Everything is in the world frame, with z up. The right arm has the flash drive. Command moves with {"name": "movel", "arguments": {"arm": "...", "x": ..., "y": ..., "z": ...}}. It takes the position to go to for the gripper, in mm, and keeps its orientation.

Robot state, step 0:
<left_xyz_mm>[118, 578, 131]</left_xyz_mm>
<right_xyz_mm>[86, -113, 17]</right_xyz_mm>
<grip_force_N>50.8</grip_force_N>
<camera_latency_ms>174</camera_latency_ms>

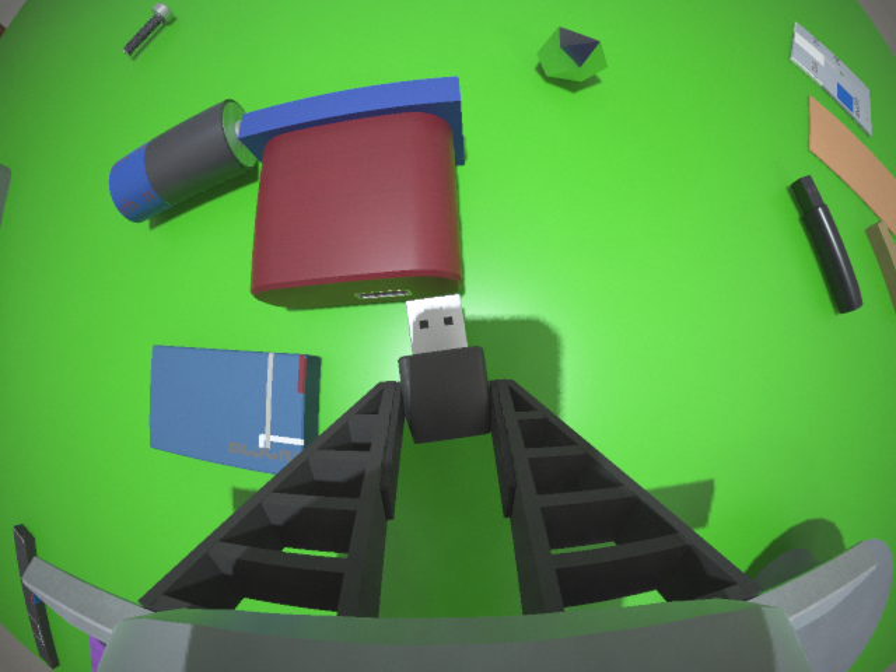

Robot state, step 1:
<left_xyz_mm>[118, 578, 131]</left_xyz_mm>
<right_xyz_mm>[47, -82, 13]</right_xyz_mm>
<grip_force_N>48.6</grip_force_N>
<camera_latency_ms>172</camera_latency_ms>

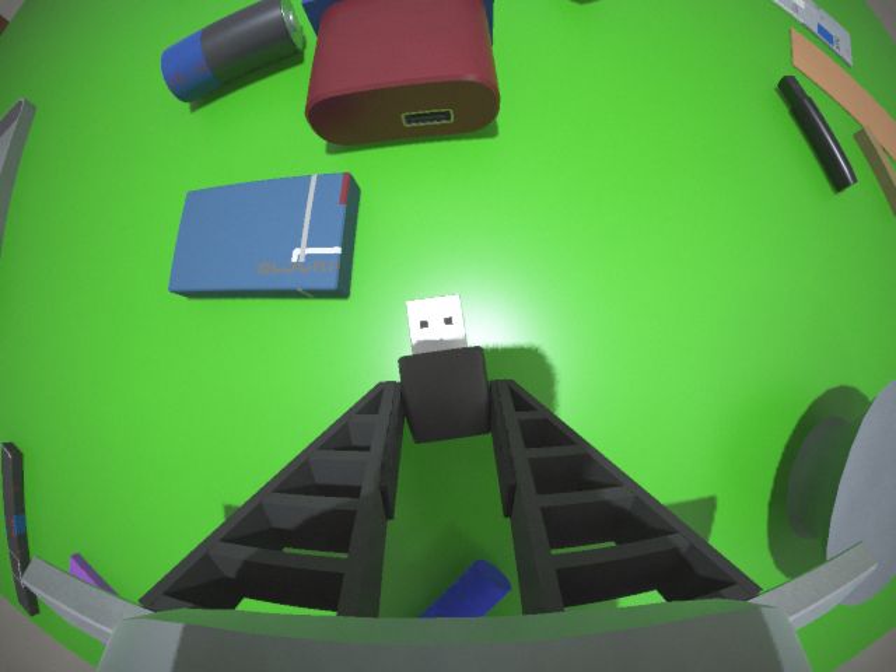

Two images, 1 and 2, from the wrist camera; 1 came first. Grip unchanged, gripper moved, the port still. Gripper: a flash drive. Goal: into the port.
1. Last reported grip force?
48.6 N
